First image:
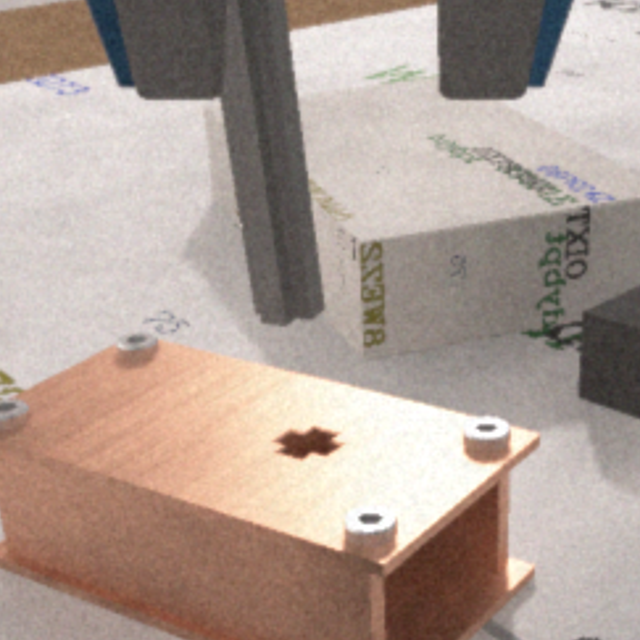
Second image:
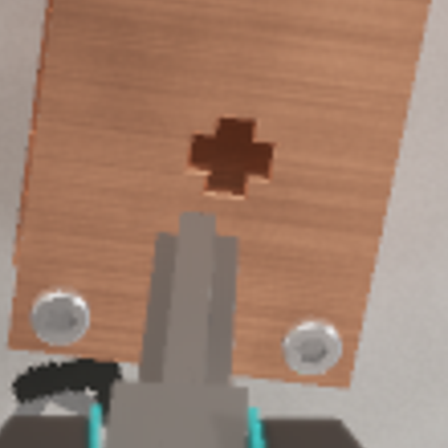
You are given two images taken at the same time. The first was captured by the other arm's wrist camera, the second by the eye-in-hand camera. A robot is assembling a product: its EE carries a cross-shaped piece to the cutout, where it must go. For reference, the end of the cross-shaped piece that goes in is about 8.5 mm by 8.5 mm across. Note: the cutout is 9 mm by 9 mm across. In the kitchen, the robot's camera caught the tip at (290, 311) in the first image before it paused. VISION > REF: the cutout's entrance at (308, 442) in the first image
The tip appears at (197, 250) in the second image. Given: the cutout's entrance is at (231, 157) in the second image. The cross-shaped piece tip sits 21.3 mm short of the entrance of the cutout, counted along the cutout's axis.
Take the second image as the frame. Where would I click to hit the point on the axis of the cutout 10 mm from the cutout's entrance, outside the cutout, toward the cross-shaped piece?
(235, 195)

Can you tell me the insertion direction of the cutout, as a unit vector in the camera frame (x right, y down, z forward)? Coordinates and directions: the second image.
[0.00, -0.50, 0.87]

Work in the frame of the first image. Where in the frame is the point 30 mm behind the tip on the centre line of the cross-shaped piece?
(255, 73)

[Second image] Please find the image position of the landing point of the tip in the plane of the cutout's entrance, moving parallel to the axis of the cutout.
(190, 167)

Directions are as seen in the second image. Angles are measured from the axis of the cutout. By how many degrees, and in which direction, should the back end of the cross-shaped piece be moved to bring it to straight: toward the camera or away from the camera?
3°, away from the camera

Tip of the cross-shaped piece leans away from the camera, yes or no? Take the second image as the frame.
Yes

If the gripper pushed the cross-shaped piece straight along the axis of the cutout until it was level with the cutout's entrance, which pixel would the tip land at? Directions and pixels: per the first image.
(300, 457)

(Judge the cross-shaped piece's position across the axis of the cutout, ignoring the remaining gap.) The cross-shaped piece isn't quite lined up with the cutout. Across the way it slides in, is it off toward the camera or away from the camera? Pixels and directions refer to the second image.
away

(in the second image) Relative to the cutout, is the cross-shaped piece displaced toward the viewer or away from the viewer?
Away from the viewer

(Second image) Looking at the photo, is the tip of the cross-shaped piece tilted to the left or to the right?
To the right.

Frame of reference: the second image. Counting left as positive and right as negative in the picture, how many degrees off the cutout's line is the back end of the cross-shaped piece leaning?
4°

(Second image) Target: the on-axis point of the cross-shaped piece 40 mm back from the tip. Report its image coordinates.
(181, 426)

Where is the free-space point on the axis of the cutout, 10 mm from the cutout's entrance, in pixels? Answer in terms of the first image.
(303, 377)

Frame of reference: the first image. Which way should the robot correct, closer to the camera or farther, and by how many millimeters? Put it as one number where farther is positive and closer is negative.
+4.5 mm
